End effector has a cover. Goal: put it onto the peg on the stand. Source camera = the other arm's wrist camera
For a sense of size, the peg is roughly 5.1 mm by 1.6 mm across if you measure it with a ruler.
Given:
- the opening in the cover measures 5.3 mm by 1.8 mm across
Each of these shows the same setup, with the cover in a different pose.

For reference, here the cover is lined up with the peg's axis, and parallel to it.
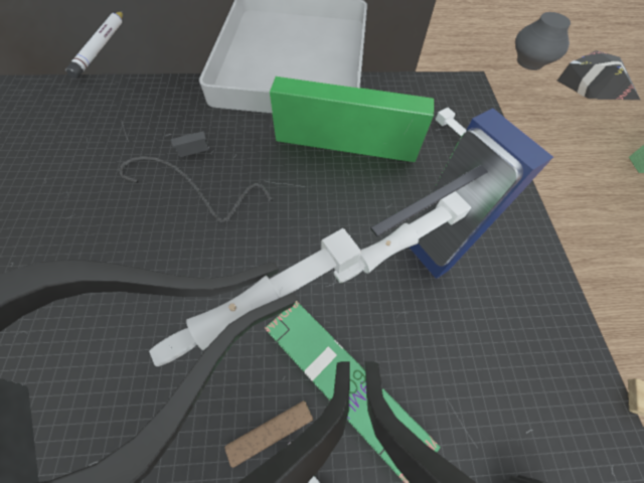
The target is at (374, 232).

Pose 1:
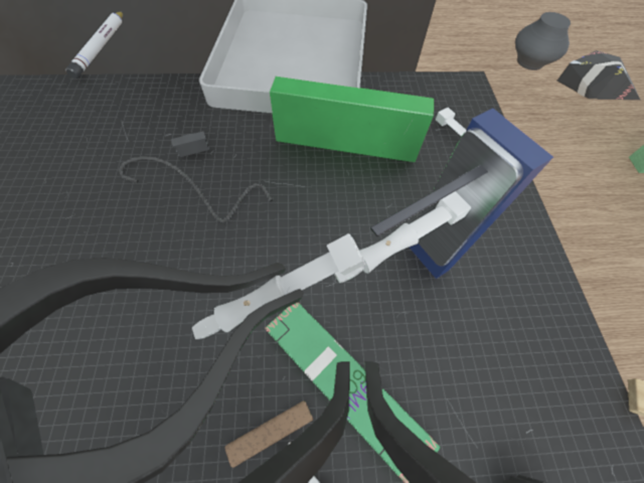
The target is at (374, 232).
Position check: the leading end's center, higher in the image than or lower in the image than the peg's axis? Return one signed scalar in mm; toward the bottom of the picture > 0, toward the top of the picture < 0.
3
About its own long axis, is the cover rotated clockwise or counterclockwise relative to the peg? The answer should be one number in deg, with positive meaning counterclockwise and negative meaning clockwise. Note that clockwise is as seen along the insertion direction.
-5.1
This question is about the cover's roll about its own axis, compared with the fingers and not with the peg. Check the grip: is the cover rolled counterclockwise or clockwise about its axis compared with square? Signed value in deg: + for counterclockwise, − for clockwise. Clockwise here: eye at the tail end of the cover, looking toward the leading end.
-1.5
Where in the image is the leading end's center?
(357, 249)

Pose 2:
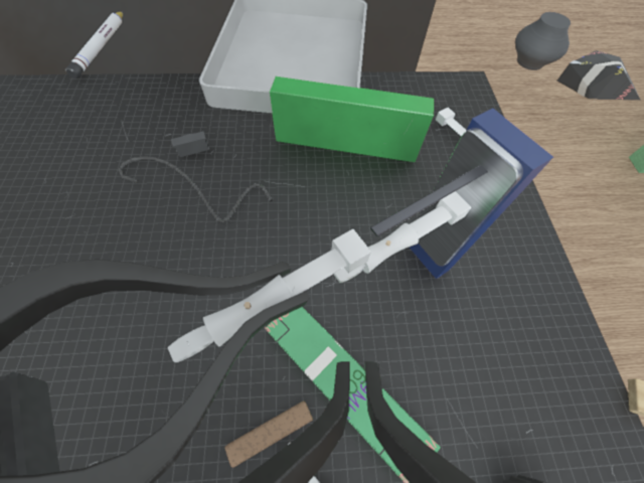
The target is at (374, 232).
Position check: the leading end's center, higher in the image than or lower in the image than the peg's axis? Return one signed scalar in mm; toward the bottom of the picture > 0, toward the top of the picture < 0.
2
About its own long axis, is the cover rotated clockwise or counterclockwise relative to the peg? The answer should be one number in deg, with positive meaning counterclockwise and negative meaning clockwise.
0.0
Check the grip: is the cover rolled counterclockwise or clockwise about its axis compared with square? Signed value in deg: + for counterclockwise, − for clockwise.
0.0
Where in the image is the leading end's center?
(360, 245)

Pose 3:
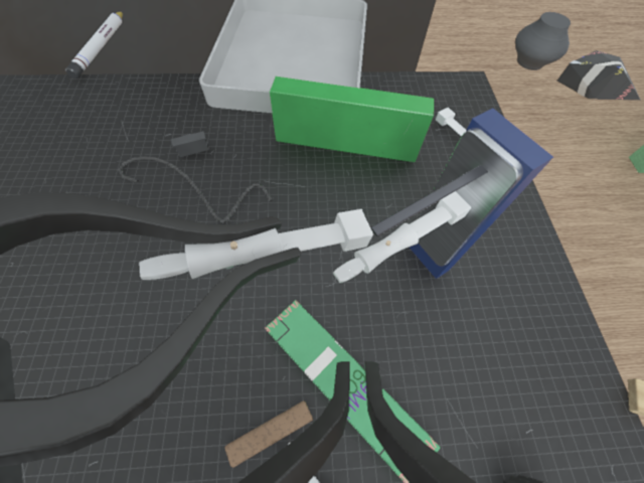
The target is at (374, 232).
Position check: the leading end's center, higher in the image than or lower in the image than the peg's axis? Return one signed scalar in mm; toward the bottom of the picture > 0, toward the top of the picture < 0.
-3
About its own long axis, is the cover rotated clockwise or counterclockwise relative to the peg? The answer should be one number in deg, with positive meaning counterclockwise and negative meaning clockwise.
0.0
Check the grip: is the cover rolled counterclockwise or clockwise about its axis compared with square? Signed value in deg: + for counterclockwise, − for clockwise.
-1.2
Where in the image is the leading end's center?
(364, 228)

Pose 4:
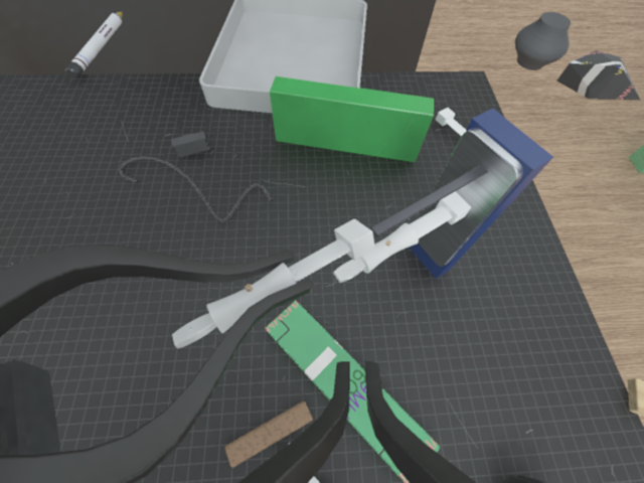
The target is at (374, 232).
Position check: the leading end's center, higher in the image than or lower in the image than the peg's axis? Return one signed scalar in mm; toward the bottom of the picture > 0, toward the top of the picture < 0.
-1
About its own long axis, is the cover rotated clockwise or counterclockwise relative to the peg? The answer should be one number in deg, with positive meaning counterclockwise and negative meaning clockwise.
26.2
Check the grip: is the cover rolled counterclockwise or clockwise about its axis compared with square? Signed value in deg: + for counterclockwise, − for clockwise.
26.2
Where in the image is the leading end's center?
(364, 233)

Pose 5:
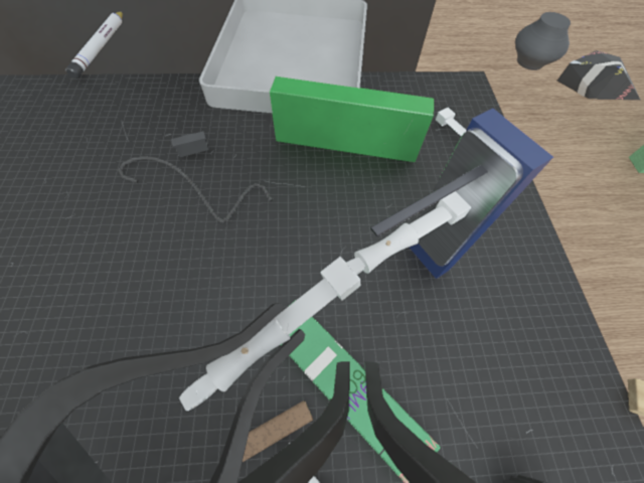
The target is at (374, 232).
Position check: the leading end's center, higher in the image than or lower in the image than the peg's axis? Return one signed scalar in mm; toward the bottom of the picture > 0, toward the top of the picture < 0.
9
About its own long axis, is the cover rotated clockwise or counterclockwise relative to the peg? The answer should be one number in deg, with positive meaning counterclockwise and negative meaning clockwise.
-0.1
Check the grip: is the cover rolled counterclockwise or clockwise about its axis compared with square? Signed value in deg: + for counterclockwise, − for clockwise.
29.0
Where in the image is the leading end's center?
(350, 271)

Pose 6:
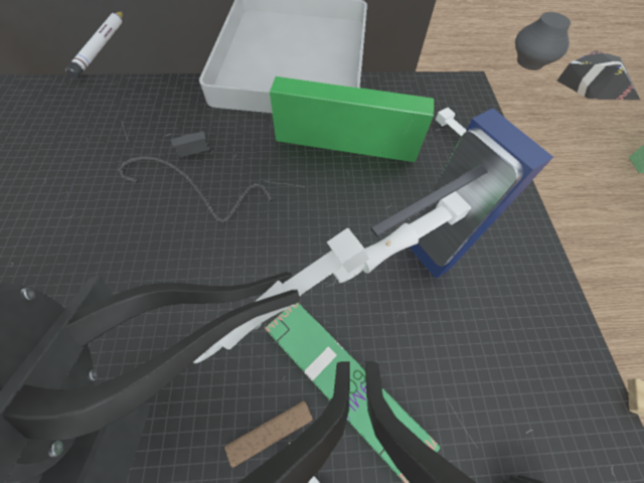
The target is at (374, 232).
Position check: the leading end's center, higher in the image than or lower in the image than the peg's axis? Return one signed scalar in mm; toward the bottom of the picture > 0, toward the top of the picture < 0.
1
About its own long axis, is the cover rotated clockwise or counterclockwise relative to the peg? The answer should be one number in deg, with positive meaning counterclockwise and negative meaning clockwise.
14.2
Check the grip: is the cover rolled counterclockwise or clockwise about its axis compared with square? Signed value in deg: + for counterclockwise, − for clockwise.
-24.7
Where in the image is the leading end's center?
(358, 243)

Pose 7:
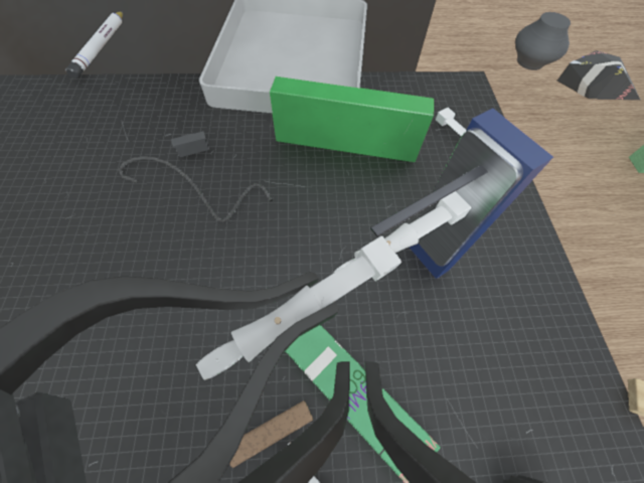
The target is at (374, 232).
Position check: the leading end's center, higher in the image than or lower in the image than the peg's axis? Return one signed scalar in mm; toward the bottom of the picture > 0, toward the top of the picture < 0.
10
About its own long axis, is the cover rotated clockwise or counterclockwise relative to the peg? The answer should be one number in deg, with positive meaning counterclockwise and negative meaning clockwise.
-7.7
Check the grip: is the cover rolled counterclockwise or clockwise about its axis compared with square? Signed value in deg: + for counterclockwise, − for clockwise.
-7.7
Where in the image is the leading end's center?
(388, 252)
